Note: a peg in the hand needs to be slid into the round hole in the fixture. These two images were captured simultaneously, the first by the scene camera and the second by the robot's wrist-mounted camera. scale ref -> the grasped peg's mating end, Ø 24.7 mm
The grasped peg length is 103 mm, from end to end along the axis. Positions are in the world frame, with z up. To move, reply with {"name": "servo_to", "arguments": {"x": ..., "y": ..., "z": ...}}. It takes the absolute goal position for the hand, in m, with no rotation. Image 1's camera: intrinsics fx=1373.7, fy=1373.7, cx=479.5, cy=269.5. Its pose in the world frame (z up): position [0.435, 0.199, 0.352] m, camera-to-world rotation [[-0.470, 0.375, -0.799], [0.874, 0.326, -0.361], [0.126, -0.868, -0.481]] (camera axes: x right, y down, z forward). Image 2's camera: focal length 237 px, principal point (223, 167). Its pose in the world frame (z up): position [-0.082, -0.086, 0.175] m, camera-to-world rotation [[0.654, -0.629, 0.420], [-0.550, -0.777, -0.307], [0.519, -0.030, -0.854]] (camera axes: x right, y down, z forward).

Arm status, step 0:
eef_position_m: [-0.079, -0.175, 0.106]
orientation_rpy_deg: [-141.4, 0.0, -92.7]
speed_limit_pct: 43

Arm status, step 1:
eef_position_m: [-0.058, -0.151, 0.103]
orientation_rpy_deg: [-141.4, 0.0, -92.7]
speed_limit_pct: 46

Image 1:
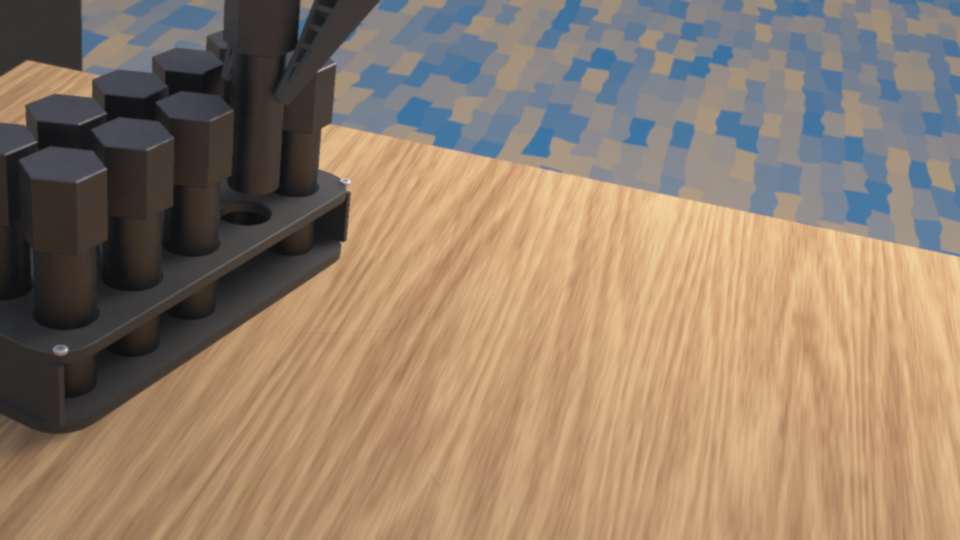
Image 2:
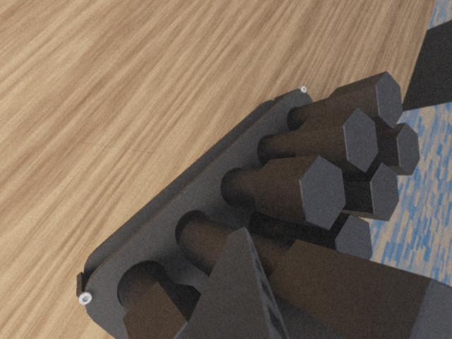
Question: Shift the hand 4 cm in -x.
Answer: {"name": "servo_to", "arguments": {"x": -0.098, "y": -0.151, "z": 0.103}}

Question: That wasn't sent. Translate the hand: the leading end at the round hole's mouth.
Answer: {"name": "servo_to", "arguments": {"x": -0.054, "y": -0.152, "z": 0.088}}

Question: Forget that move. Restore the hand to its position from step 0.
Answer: {"name": "servo_to", "arguments": {"x": -0.079, "y": -0.175, "z": 0.106}}
